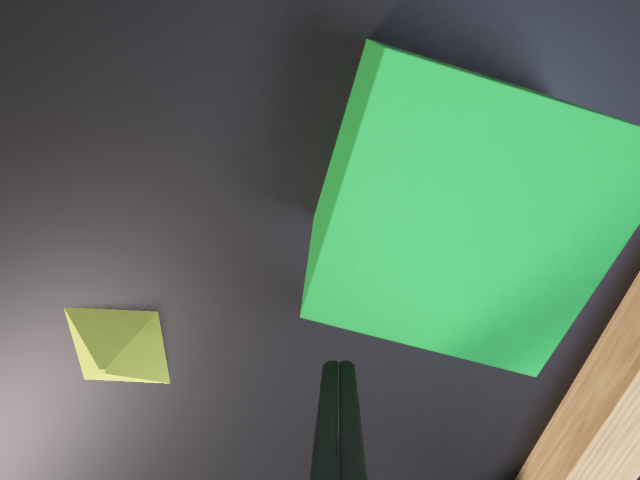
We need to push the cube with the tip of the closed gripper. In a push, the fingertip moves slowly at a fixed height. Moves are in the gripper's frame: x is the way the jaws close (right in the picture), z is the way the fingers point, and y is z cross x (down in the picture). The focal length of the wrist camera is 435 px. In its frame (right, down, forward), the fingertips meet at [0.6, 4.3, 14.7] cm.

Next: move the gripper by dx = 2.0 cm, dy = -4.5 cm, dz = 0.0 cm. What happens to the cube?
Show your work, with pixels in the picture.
The push goes from [338, 365] to [408, 247].
In the picture, it goes mostly up.
The center of mass is at [443, 191].
The push's line passes through the center of mass.
Pushing up, through the center of mass, slides it with almost no turn.
Answer: It slides along with almost no turn.

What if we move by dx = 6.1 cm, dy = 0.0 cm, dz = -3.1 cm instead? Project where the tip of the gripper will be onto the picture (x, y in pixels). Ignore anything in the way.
[564, 451]
